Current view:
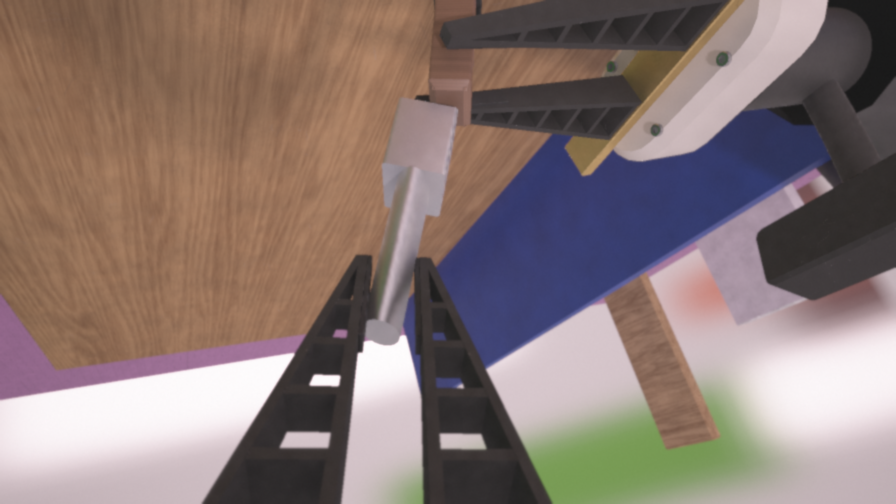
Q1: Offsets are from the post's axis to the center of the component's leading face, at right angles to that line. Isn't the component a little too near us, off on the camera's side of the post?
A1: No
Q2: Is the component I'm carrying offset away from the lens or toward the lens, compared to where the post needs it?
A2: It's offset away from the lens.
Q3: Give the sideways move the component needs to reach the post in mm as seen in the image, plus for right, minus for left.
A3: +6.1 mm
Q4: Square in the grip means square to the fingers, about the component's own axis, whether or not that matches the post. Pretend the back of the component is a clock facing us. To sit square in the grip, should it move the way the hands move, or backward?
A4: It should move the way the hands move, 2°.
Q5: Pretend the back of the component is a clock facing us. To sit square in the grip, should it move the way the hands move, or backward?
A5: It should move the way the hands move, 2°.
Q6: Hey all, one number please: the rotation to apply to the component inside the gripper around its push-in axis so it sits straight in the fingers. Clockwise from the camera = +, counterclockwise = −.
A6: 2°
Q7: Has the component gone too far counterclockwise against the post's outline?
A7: No
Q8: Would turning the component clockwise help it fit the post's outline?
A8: No.
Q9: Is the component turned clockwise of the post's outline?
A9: Yes.
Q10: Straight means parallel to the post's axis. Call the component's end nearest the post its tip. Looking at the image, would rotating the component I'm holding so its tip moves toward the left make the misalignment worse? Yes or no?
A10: No
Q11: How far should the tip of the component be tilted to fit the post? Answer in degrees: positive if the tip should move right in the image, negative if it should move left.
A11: -6°
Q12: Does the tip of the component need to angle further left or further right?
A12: Further left
